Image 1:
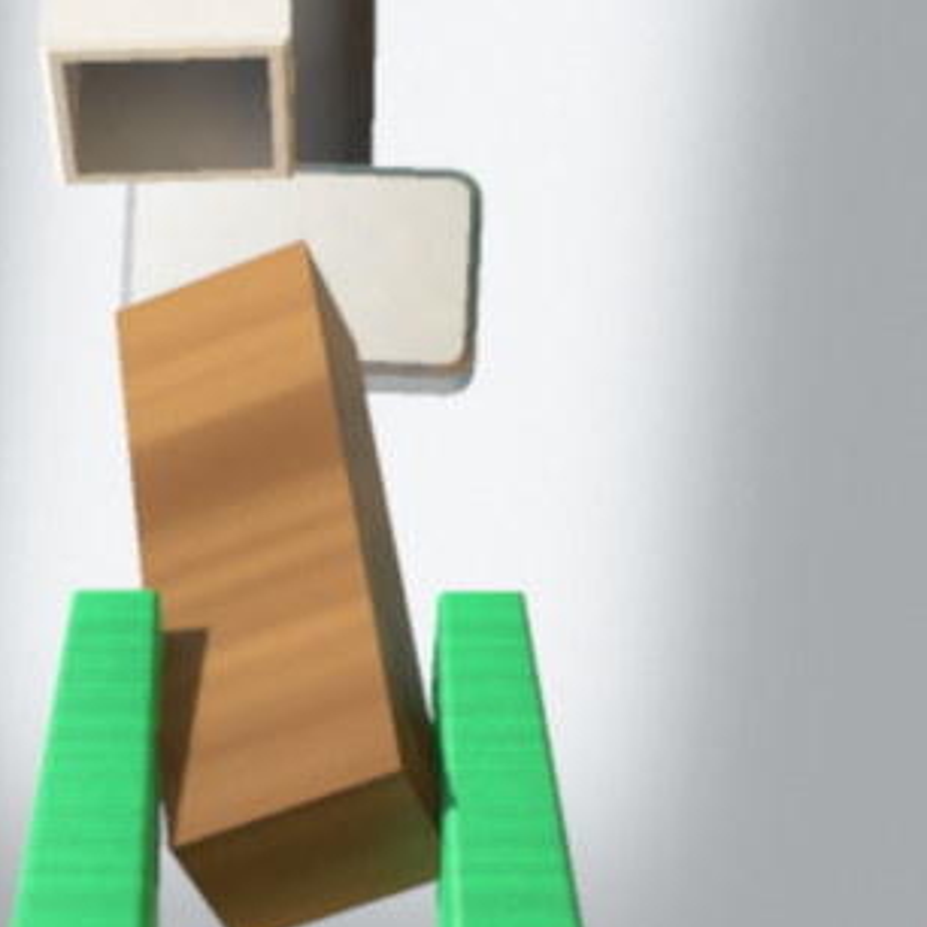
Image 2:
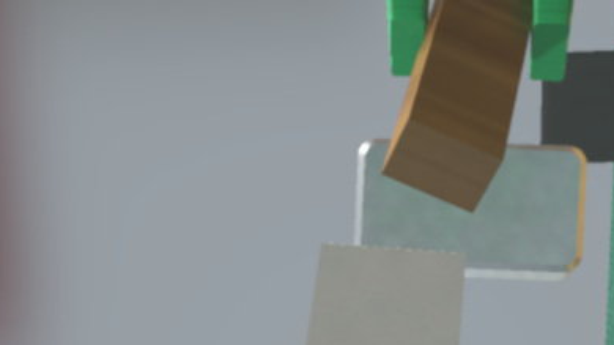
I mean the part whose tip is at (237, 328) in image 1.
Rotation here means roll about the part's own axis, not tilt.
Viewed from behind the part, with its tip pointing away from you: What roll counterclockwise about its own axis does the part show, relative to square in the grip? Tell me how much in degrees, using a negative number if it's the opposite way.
21.7
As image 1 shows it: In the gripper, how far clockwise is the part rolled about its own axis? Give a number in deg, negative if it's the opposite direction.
-21.7
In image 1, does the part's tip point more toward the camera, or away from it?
Away
